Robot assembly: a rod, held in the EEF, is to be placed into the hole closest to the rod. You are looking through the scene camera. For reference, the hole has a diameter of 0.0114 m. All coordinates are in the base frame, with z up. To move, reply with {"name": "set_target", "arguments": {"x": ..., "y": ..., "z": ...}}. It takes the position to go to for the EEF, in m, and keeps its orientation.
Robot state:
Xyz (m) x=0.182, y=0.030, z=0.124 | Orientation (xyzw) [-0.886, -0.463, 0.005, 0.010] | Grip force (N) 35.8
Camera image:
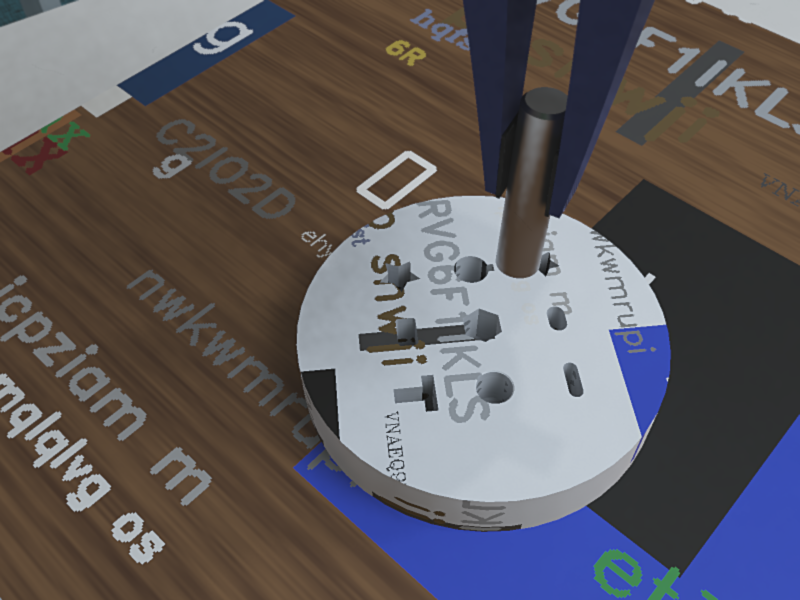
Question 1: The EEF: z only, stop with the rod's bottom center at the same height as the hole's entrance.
{"name": "set_target", "arguments": {"x": 0.182, "y": 0.030, "z": 0.066}}

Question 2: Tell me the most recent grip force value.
35.8 N

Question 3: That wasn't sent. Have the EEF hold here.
{"name": "set_target", "arguments": {"x": 0.182, "y": 0.030, "z": 0.124}}
